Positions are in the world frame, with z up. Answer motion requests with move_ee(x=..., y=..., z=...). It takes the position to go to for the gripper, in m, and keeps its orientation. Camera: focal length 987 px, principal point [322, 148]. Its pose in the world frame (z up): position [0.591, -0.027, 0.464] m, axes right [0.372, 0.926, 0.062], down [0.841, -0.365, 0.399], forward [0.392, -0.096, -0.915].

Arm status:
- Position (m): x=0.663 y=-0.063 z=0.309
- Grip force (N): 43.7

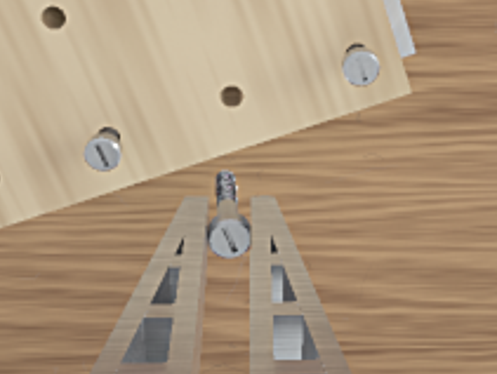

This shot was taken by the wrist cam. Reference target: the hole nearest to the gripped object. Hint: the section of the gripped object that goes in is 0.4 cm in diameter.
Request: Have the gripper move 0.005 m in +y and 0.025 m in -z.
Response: move_ee(x=0.663, y=-0.058, z=0.284)
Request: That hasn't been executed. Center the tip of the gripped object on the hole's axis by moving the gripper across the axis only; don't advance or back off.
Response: move_ee(x=0.657, y=-0.059, z=0.309)
